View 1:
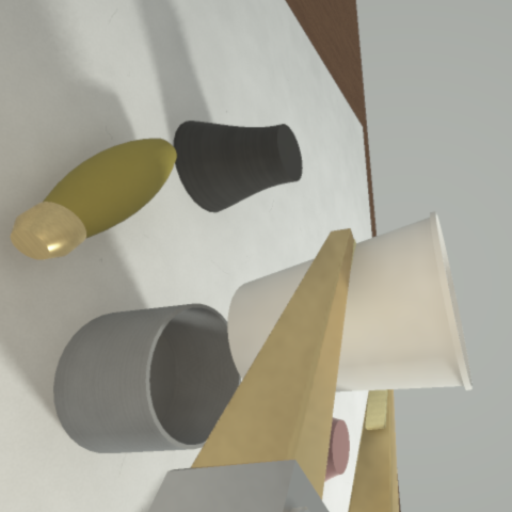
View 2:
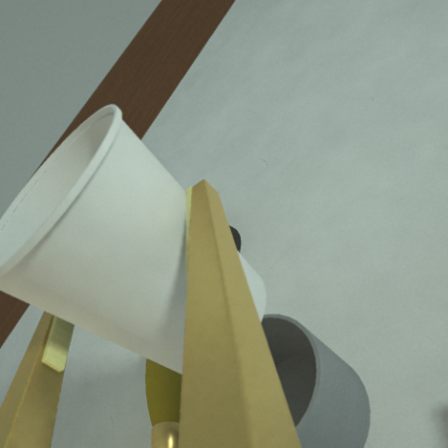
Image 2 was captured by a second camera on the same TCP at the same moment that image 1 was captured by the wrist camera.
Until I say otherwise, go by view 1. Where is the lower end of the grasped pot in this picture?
(261, 337)

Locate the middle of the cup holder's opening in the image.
(201, 373)

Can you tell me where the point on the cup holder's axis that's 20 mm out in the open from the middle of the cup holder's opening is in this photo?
(251, 369)

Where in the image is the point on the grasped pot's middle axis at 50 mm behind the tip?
(384, 313)

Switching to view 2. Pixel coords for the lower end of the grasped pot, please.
(217, 320)

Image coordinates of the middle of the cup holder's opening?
(253, 380)

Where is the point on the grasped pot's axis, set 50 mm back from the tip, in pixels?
(110, 240)

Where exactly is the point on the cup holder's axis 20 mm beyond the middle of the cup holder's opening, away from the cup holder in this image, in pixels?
(218, 356)

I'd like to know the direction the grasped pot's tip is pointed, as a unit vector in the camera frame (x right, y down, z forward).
[0.70, 0.59, 0.40]

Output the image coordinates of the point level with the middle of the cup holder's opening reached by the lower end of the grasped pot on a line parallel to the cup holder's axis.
(246, 342)

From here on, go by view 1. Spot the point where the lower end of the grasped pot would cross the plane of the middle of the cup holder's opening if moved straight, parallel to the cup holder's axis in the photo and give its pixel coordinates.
(219, 341)

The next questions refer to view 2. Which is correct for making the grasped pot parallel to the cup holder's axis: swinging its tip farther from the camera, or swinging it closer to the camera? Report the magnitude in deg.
Farther, 5.6°

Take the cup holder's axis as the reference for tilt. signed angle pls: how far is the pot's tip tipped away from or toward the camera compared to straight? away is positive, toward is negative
-5.6°

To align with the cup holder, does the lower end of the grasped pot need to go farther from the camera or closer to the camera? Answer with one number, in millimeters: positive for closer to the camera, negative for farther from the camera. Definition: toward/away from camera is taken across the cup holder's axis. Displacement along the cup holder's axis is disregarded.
12.9

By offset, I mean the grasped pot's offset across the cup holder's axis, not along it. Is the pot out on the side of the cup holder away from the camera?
Yes

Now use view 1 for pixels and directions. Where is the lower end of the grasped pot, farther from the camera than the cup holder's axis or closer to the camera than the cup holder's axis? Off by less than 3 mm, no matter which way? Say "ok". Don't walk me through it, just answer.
Farther

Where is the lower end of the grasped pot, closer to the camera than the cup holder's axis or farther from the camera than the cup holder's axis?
Farther
